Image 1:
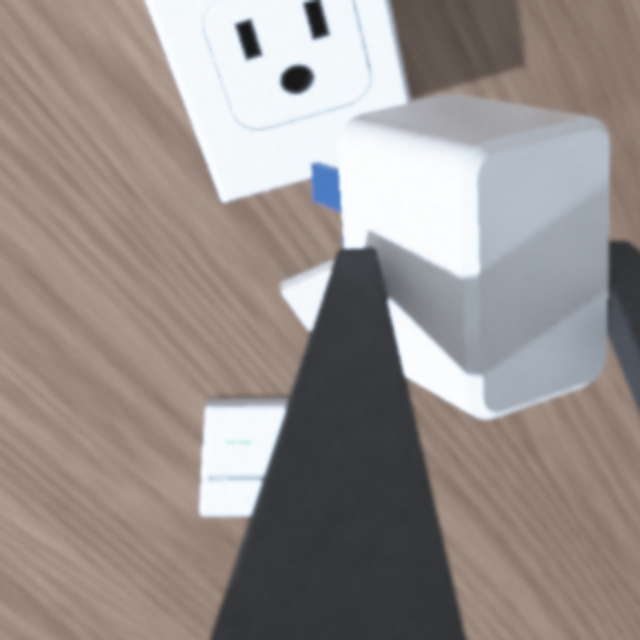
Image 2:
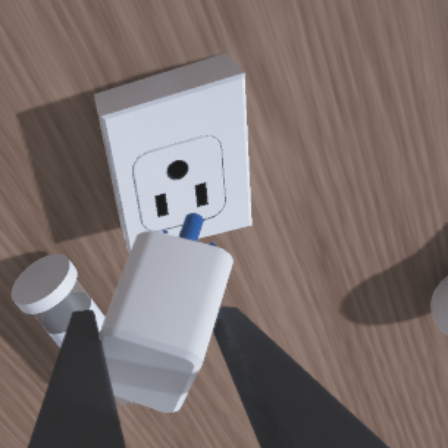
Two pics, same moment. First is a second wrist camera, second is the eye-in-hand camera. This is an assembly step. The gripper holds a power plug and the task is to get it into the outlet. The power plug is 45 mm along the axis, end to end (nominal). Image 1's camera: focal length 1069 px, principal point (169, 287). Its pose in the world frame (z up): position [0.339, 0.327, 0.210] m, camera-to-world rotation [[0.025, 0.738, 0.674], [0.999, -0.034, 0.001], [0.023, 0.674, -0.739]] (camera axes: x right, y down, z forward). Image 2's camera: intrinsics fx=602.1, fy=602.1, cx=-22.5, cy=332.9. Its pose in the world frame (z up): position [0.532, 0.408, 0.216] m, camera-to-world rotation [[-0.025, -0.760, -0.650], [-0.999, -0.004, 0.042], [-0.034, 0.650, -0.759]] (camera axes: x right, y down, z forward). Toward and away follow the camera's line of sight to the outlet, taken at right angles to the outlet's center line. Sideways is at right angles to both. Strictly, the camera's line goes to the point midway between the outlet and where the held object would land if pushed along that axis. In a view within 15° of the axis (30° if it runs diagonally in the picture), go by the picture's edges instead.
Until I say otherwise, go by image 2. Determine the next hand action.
Tilt the power plug's rear end 32 deg to the right and 9 deg toward the viewer, pivoting on its leading end. Roll it 16 deg anticlockwise, as seen from its rear end. Shift the power plug 2.3 mm to the right and 8.4 mm away from the viewer. Then slide it straight in.
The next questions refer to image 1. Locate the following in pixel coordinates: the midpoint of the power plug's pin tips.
(350, 203)
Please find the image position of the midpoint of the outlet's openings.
(289, 53)
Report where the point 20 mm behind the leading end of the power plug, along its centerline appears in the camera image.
(424, 230)
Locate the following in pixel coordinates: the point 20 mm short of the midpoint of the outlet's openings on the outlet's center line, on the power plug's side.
(301, 113)
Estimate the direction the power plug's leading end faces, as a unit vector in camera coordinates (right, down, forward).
[-0.39, -0.27, 0.88]
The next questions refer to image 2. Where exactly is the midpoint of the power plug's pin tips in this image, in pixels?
(190, 231)
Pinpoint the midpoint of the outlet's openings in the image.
(179, 186)
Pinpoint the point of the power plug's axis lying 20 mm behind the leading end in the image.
(170, 292)
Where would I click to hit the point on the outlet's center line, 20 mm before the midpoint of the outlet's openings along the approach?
(194, 217)
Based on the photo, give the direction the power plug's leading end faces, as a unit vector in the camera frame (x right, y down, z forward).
[0.40, -0.84, 0.37]
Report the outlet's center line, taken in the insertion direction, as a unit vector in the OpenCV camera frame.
[0.03, -0.65, 0.76]
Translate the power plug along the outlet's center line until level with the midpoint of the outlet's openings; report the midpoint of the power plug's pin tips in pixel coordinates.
(162, 169)
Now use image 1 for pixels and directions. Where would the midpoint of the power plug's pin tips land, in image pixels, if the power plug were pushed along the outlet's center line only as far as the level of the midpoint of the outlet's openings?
(321, 80)
